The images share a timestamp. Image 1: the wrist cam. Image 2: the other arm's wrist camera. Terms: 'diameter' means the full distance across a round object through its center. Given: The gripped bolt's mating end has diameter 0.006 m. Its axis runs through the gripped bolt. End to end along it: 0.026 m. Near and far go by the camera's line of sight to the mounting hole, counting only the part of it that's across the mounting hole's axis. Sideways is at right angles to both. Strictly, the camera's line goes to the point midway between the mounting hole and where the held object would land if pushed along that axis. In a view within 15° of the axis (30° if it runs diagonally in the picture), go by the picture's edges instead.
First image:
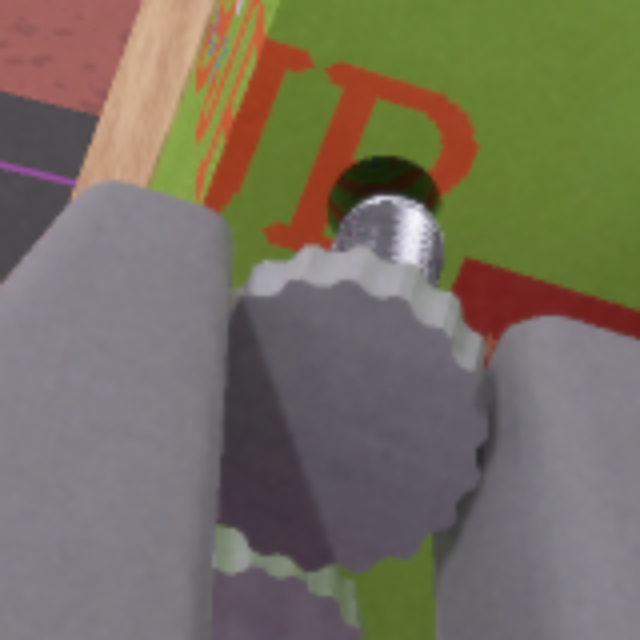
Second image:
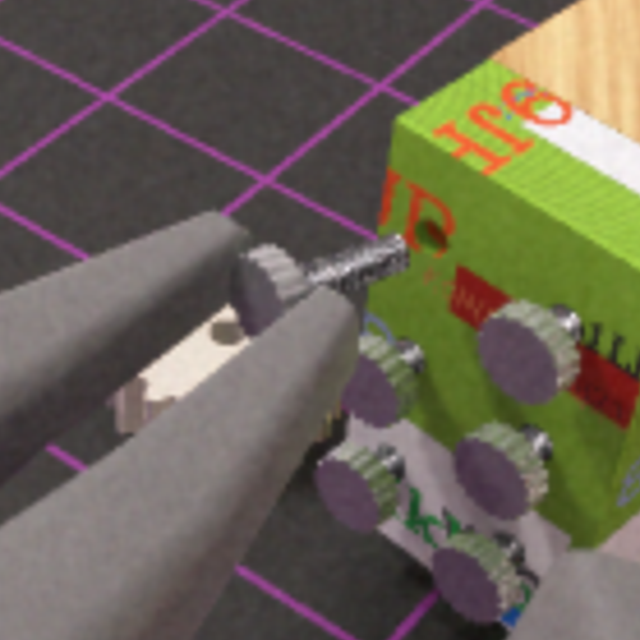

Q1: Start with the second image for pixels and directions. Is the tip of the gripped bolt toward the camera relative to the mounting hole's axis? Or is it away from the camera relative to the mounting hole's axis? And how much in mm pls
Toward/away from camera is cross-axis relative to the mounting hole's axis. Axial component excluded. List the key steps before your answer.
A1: The second image: tip at (398, 251), mounting hole at (431, 237)
The first image: tip at (391, 246), mounting hole at (384, 207)
Let g be the gap along the axis, d the offset away from the second image's camera, and s the offset downward in the second image
s ≈ -0.9 mm
In the second image it looks 5.1 mm out along the axis: 0.77 g + 0.63 d = 5.1
In the first image it looks 0.1 mm across the axis (right is positive): -0.87 d + 0.49 s = 0.1
Solving: g = 7.1 mm, d = -0.6 mm
Final answer: 0.6 mm toward
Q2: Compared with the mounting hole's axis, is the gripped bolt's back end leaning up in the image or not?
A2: yes
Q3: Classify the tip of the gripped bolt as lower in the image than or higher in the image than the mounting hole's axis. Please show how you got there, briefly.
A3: Tip at (398, 251), mounting hole at (431, 237)
Gap along the axis ≈ 7.0 mm
Pushed straight in, it lands at (429, 230)
Its miss has a component of 6.2 px up in the image
Scale that way ≈ 6.73 px/mm
Offset = 6.2 / 6.73 = 0.9 mm
Final answer: higher
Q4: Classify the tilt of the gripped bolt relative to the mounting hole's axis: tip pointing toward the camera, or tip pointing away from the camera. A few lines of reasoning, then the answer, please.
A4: If it were straight, the gripped bolt would be seen about 52° from end-on
It's seen about 56° from end-on
Its back end leans 56 - 52 = 4° away from the camera, so its tip points toward the camera
Final answer: toward
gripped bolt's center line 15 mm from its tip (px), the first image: (357, 345)
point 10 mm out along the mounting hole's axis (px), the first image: (395, 290)
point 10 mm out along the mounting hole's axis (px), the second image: (386, 267)
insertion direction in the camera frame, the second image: [0.73, -0.45, 0.52]
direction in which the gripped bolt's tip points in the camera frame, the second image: [0.85, -0.29, 0.44]
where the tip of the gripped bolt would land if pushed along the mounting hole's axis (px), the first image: (383, 190)
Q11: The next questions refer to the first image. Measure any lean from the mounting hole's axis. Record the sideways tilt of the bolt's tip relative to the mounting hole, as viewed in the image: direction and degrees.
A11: Right, 9°
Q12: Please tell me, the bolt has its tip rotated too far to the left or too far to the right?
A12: Too far to the right.
